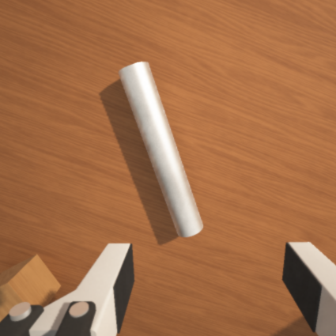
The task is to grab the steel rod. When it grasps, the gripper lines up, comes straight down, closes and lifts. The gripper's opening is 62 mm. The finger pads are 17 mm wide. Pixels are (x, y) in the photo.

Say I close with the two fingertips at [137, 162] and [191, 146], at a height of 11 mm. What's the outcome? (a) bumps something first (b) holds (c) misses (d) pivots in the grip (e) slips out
b
